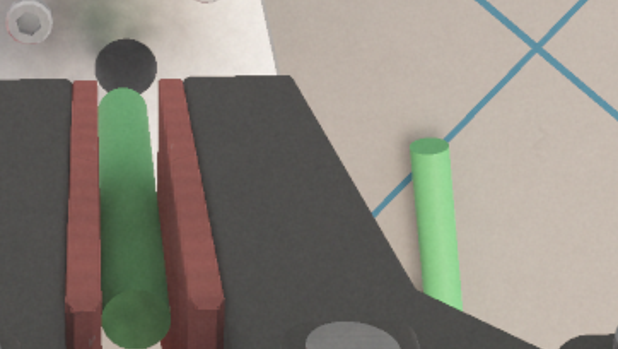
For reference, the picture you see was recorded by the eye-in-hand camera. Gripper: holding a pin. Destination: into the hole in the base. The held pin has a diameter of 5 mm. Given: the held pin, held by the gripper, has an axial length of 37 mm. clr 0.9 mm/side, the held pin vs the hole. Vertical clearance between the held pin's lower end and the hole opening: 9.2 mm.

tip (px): (122, 110)
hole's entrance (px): (125, 68)
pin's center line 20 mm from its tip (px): (128, 205)
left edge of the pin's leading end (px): (98, 112)
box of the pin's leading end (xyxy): [98, 88, 147, 133]
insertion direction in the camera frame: [-0.01, -0.31, 0.95]
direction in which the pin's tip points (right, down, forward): [-0.01, -0.32, 0.95]
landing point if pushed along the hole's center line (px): (120, 77)
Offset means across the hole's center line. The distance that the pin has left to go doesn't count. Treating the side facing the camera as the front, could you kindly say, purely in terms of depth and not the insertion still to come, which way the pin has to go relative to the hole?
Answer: Toward the front
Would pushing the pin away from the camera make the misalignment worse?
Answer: Yes
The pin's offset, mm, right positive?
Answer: -0.6 mm
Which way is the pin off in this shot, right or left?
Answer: It's off to the left.
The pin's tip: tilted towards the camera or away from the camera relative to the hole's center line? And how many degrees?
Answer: 1° towards
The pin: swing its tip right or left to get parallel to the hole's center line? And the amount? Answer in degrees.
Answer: 0°
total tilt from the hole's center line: 1°
